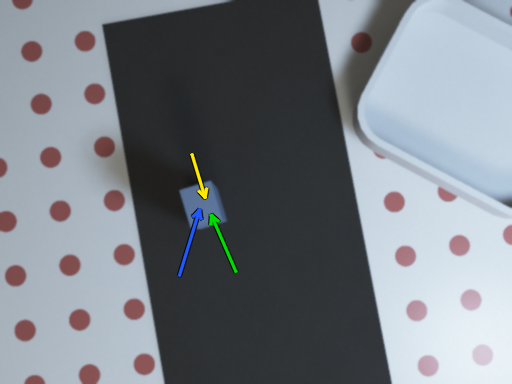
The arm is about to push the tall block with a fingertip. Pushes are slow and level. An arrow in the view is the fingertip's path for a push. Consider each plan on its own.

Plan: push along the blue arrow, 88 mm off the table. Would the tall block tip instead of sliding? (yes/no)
yes

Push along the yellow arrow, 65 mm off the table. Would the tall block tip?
Yes
